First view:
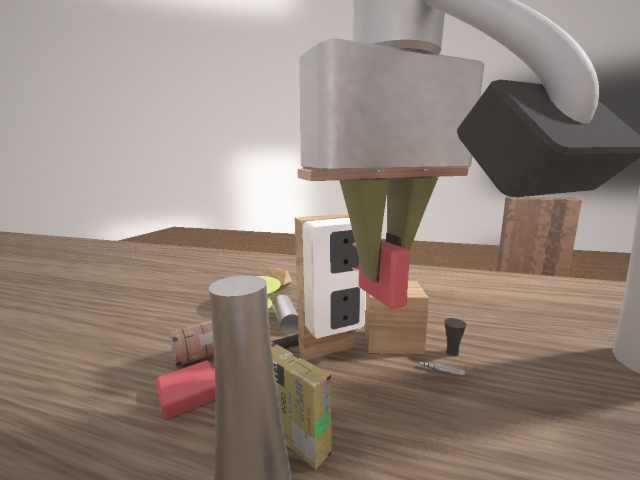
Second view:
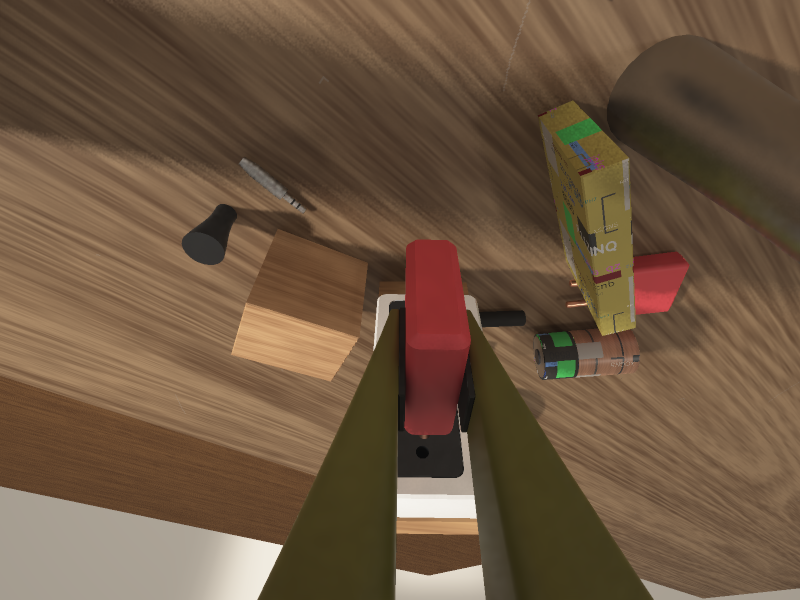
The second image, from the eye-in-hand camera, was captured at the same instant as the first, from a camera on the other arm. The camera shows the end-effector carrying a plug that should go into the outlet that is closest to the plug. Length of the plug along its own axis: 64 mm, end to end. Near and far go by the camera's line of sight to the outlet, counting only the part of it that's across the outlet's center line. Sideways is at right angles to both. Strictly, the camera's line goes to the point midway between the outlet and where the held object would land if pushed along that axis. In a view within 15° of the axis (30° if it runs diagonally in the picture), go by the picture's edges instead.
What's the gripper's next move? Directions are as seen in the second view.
It's lined up and straight, so push it straight in.

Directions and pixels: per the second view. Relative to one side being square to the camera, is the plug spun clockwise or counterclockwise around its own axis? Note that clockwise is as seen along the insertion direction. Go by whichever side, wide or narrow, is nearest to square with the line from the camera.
Counterclockwise

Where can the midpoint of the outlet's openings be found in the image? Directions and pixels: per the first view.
(345, 251)

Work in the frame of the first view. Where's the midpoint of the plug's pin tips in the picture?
(353, 256)

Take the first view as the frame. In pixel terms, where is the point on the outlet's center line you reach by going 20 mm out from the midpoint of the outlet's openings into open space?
(357, 257)

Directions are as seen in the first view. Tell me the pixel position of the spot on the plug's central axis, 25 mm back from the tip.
(369, 264)

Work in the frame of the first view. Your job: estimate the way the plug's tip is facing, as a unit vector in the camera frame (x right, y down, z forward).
[-0.39, -0.21, 0.90]

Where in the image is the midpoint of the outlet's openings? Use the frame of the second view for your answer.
(421, 428)

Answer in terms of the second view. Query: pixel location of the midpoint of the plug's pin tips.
(423, 409)

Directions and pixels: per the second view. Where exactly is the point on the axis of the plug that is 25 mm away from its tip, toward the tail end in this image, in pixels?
(426, 370)

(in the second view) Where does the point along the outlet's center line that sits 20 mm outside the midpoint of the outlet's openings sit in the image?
(424, 402)

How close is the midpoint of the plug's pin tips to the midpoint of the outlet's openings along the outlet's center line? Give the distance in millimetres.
14.3 mm

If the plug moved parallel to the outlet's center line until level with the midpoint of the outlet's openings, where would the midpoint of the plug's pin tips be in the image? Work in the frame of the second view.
(421, 427)

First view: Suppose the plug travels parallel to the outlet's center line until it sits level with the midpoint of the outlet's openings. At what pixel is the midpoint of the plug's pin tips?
(345, 251)

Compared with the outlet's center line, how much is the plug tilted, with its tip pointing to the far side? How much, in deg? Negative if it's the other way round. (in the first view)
0
